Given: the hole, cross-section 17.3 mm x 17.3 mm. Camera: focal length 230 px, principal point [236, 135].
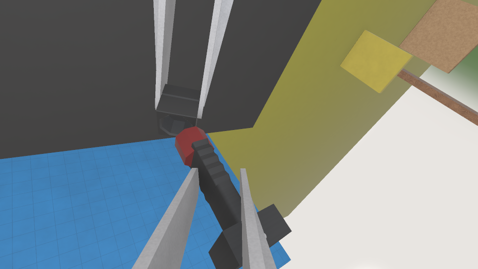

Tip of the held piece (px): [188, 136]
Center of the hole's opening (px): [176, 126]
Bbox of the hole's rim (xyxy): [161, 116, 190, 135]
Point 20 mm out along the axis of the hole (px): [168, 154]
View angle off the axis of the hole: 53 deg
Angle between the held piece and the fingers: 51 deg
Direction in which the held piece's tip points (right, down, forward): [-0.50, -0.74, 0.45]
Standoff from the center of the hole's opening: 6.4 mm
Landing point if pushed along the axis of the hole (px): [190, 128]
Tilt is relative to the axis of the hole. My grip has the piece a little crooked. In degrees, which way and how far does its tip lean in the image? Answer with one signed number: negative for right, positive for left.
33°
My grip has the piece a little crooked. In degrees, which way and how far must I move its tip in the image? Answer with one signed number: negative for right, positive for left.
-33°
